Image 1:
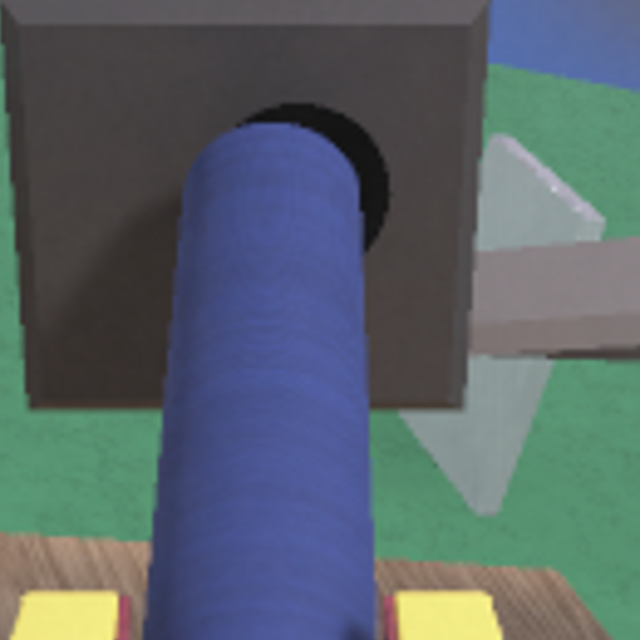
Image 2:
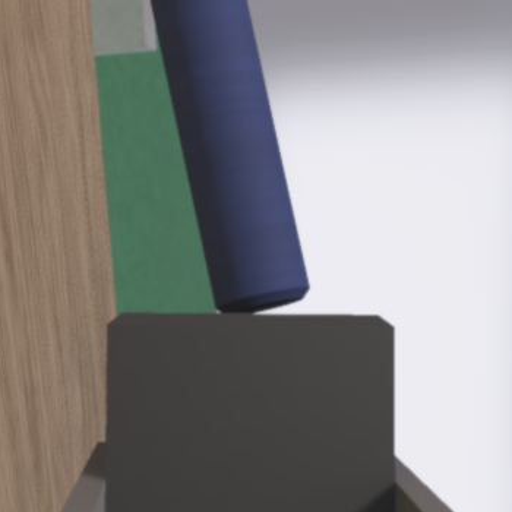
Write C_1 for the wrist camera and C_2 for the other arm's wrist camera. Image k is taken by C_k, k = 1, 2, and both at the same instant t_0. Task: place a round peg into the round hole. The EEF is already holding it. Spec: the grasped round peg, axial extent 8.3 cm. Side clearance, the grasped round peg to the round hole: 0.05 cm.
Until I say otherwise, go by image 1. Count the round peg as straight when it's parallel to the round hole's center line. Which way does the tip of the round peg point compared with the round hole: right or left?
Right
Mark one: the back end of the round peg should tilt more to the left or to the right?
right
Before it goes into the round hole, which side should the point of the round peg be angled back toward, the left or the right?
It should be angled back toward the left.
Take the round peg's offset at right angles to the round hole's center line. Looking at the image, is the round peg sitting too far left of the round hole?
Yes
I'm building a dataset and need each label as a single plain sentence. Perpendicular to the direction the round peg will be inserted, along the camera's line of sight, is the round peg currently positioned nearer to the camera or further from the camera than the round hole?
It is positioned nearer to the camera.
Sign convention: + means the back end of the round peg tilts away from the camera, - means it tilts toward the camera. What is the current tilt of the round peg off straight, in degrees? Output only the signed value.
+12.2
